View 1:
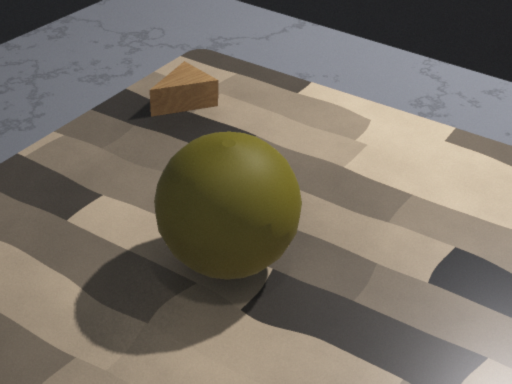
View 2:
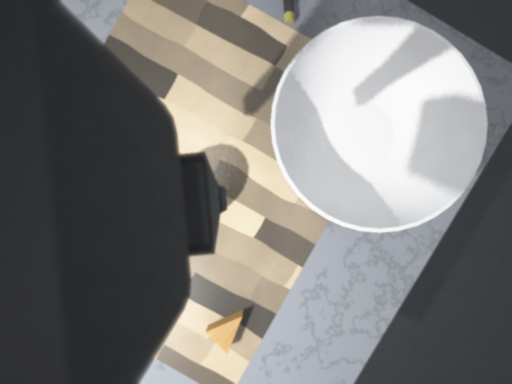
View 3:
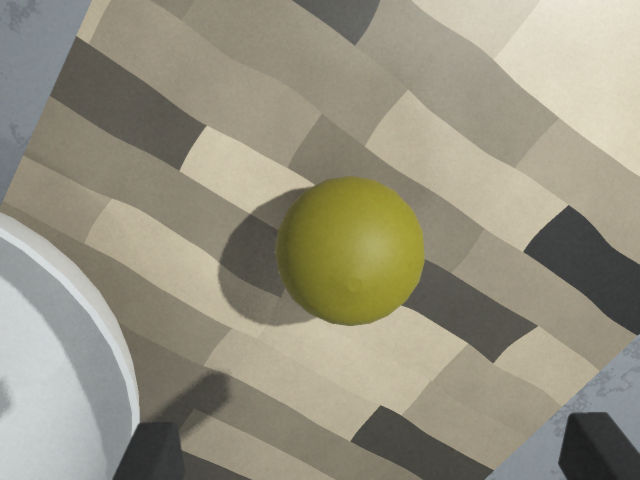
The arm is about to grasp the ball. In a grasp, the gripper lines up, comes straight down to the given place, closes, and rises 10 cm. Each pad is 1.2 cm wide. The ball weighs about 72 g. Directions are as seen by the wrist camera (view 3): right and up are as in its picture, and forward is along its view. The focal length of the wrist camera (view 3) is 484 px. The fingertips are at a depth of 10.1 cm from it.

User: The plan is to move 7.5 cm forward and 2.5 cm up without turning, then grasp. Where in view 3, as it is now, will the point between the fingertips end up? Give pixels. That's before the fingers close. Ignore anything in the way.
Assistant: (348, 287)

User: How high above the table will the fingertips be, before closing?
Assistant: 6.0 cm

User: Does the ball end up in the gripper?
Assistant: No

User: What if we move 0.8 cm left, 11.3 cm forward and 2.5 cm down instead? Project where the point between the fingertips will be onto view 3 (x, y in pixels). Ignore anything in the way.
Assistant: (325, 391)

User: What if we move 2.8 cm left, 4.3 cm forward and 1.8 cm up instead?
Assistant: (263, 320)

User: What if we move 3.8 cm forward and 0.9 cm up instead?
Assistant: (357, 357)
